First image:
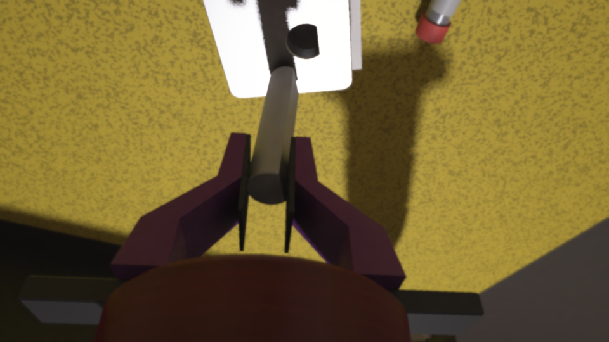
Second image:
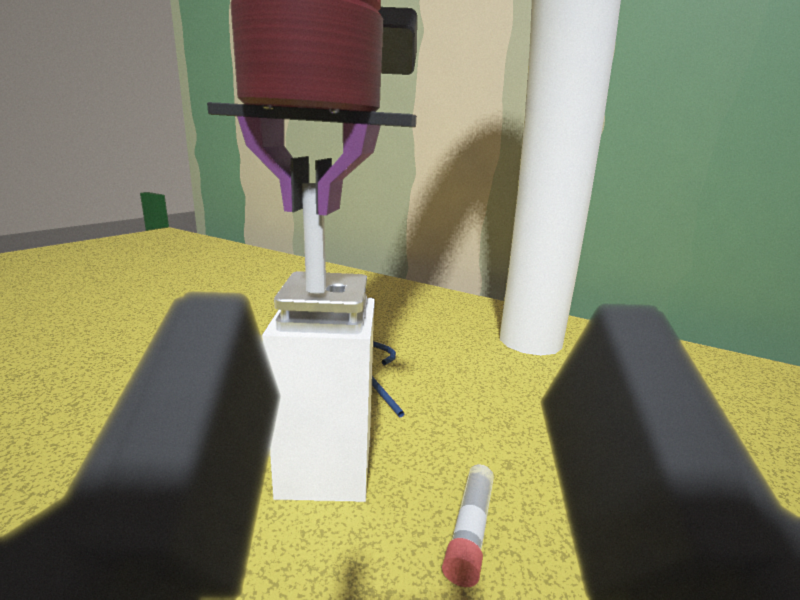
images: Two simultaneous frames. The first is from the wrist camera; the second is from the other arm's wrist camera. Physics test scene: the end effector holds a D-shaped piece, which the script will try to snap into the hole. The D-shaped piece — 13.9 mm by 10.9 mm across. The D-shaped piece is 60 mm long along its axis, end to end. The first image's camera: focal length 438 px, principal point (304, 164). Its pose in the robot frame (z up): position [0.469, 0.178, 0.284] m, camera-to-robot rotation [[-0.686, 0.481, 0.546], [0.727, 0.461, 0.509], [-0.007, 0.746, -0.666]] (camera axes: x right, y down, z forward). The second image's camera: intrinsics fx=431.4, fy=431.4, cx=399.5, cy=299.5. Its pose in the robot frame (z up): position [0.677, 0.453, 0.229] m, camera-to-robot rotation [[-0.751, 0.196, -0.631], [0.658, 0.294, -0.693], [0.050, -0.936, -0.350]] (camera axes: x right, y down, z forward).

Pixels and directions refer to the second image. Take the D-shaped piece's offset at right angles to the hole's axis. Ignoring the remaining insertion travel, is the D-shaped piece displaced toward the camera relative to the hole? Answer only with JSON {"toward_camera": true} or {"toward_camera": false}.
{"toward_camera": true}

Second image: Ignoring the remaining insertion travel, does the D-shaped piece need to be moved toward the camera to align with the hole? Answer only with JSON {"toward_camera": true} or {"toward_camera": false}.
{"toward_camera": false}

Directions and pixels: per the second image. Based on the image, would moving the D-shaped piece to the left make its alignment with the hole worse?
Yes

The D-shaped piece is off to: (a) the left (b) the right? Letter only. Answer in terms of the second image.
a

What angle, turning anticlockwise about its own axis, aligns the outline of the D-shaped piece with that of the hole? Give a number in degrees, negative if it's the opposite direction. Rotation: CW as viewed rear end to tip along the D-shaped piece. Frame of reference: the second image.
-2

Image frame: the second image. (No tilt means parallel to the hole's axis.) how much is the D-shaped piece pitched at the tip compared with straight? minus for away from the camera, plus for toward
+7°

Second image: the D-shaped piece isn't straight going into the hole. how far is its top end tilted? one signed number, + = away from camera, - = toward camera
+7°

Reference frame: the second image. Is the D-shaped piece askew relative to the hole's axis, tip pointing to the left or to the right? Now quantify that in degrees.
1 degree right

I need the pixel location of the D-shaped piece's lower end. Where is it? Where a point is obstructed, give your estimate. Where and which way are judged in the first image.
(286, 81)

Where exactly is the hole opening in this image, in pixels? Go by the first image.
(306, 42)

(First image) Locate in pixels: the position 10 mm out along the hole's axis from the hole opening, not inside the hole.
(305, 57)

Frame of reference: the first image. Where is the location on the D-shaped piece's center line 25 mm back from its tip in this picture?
(280, 118)

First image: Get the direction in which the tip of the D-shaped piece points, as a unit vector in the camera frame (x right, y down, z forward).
[0.05, -0.67, 0.74]

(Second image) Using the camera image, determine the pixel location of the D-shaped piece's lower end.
(318, 290)

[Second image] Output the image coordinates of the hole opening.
(337, 288)

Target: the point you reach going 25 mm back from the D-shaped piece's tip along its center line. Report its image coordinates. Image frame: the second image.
(317, 247)

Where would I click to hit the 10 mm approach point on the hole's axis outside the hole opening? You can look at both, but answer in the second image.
(337, 272)

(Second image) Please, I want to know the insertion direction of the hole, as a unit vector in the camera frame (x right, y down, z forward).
[-0.05, 0.94, 0.35]

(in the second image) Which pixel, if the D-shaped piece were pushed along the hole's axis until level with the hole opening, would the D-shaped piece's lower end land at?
(318, 296)

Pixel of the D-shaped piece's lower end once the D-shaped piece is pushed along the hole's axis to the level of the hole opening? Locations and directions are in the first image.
(286, 76)

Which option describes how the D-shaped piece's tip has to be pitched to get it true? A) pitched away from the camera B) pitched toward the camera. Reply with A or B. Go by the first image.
B
